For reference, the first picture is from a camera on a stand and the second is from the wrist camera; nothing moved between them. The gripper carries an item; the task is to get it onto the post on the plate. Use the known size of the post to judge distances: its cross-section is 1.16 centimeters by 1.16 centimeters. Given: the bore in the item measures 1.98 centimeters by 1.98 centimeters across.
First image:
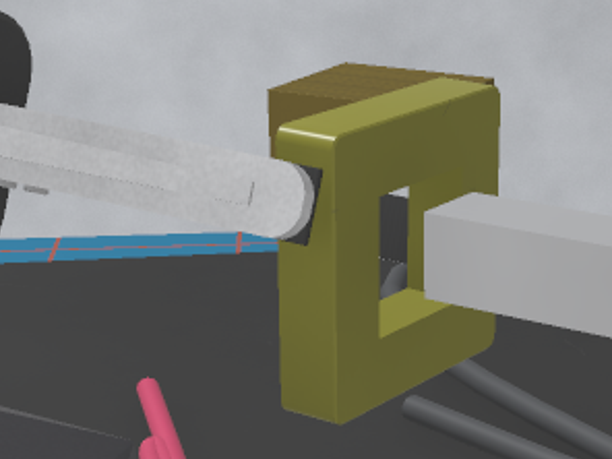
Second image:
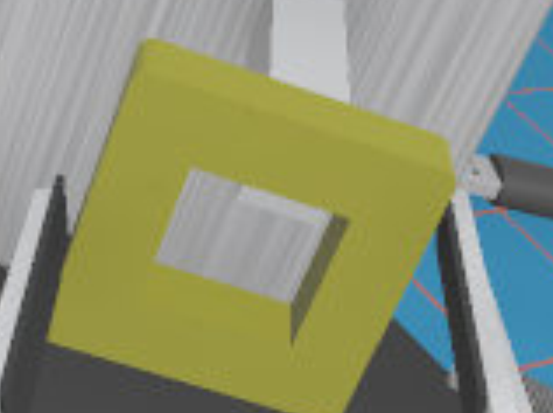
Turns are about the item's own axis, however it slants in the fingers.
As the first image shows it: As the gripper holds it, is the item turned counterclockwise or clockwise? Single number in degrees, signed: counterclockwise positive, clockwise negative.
21
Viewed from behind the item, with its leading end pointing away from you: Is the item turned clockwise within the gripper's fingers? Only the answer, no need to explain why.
yes
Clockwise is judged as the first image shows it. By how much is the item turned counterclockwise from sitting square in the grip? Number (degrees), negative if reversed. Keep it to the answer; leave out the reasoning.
21
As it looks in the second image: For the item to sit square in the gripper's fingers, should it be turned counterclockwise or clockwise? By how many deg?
21 degrees counterclockwise
